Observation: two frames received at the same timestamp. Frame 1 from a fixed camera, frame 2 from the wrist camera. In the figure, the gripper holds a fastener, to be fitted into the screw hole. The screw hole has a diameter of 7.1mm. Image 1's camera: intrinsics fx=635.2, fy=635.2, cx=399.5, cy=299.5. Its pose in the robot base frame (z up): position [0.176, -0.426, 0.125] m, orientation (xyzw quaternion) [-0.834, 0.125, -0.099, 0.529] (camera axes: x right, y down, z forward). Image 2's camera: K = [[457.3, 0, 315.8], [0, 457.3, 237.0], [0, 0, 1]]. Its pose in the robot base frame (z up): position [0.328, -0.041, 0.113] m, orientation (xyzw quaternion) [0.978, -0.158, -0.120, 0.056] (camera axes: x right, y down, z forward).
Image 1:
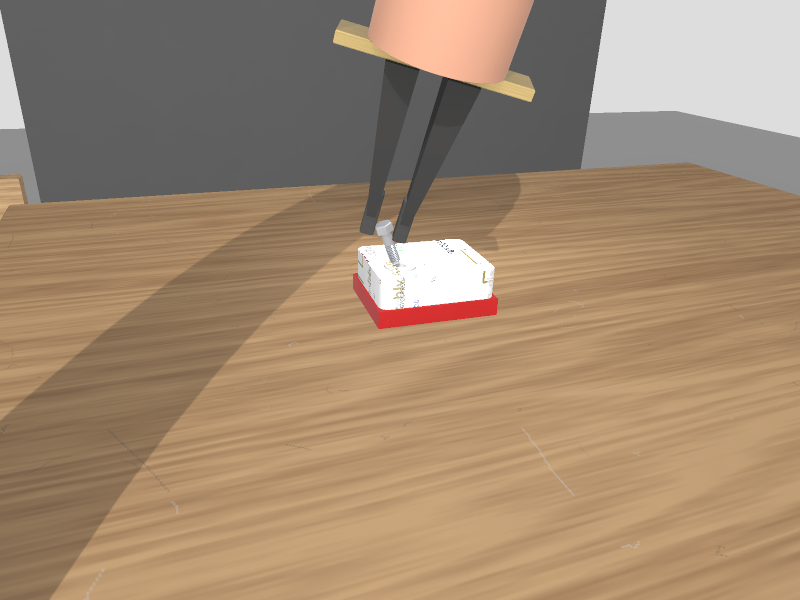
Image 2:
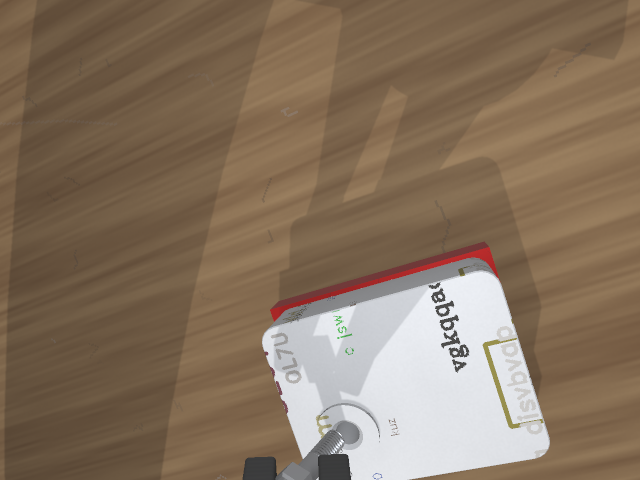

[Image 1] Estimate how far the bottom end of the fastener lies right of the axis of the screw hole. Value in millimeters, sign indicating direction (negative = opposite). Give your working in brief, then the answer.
Tip at (395, 260), screw hole at (400, 264)
Gap along the axis ≈ 2.0 mm
Pushed straight in, it lands at (395, 264)
Its miss has a component of 5.1 px left
Scale that way ≈ 1.76 px/mm
Offset = 5.1 / 1.76 = 2.9 mm
So: -2.9
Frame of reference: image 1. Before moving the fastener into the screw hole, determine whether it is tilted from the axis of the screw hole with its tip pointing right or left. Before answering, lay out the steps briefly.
Tip at (395, 260)
20 mm back along its center line: (384, 229)
If it were straight, that would be at (396, 227)
The difference has a component of 12.0 px left
At about 1.81 px/mm, that's 12.0 / 1.81 = 6.6 mm
Its rear end leans asin(6.6 / 20) = 19° that way, so its tip points right
So: Right
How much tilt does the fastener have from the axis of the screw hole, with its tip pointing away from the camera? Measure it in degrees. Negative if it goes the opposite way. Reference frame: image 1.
5
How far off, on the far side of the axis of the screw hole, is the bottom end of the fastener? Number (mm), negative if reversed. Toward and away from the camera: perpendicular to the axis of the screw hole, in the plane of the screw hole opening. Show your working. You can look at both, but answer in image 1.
Image 1: tip at (395, 260), screw hole at (400, 264)
Image 2: tip at (336, 438), screw hole at (347, 435)
Let g be the gap along the axis, d the offset away from image 1's camera, and s the offset to the right in image 1
s ≈ -2.9 mm
In image 1 it looks 1.8 mm out along the axis: 0.93 g + 0.37 d = 1.8
In image 2 it looks 1.8 mm out along the axis: 0.54 g - 0.81 d - 0.2 s = 1.8
Solving: g = 2.0 mm, d = -0.2 mm
So: -0.2
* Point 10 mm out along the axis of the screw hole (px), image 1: (400, 247)
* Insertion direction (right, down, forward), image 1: [-0.03, 0.91, 0.42]
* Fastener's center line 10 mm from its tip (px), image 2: (317, 459)
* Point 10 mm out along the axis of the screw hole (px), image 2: (341, 456)
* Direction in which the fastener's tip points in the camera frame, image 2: [0.53, -0.21, 0.82]
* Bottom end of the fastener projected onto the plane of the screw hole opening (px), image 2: (337, 434)
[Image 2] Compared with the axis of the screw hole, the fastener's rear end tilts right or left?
Left
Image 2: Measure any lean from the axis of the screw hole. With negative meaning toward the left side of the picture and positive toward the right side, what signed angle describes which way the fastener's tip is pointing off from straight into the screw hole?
+18°
